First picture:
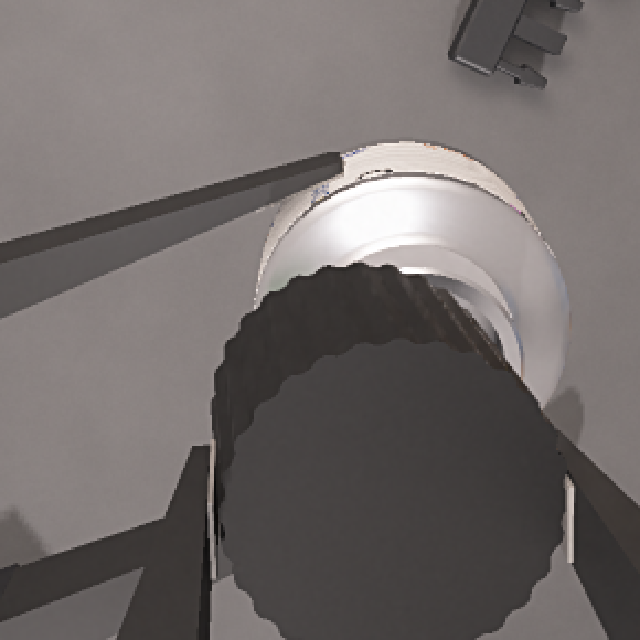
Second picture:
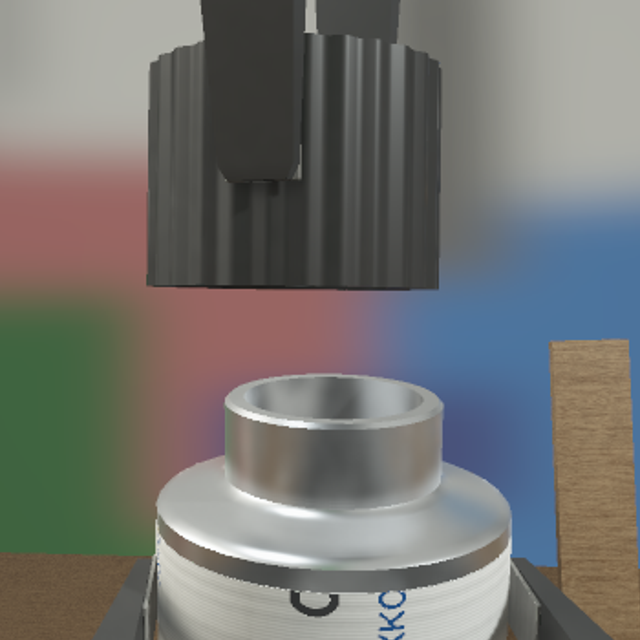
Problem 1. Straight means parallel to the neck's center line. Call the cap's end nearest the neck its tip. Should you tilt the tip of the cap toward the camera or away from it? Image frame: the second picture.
away

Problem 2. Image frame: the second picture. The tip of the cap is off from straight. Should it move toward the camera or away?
away

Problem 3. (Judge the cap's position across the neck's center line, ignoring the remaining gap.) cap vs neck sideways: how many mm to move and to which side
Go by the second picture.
6 mm, right

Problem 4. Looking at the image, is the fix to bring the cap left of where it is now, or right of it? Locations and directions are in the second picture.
The fix is to bring it right.

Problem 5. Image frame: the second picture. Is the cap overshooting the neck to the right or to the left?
left

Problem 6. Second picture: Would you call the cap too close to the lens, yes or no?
Yes

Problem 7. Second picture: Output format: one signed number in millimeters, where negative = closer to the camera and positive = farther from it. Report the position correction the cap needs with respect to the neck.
8

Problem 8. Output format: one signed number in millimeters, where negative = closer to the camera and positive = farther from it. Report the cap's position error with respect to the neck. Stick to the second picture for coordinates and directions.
-8
